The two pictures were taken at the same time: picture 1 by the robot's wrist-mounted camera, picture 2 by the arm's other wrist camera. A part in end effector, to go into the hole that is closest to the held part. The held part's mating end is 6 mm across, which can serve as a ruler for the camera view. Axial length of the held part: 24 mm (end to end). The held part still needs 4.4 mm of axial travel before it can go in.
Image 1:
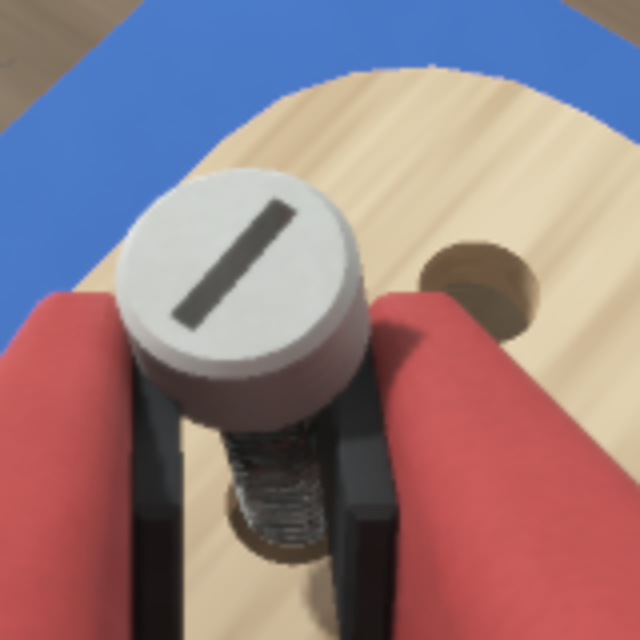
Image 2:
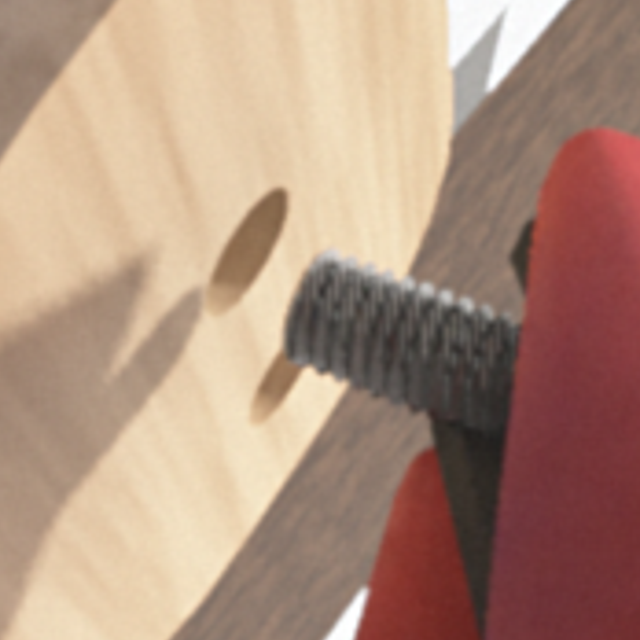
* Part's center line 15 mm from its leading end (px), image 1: (260, 364)
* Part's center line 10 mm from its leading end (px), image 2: (507, 382)
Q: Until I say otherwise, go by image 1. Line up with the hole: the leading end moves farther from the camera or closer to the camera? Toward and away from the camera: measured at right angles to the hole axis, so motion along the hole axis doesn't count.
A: Farther
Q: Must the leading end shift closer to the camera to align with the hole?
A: No
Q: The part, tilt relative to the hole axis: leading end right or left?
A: Right
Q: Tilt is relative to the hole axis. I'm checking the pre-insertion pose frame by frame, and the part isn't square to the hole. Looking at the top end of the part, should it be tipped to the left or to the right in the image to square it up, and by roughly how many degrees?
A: To the right, about 9.4°
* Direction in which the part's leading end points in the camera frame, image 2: [-0.82, -0.30, 0.48]
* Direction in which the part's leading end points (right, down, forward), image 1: [0.16, 0.56, 0.81]
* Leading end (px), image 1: (295, 499)
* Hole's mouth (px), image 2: (248, 252)
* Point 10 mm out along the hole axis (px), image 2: (423, 354)
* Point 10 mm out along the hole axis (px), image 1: (300, 420)
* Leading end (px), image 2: (308, 304)
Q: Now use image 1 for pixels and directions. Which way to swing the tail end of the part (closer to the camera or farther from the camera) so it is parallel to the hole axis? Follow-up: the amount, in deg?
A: 1.3° farther
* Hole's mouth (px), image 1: (291, 505)
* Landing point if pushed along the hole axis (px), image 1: (291, 534)
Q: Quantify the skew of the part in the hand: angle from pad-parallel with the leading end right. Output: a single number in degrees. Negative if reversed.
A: +9.5
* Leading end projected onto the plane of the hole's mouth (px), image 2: (231, 259)
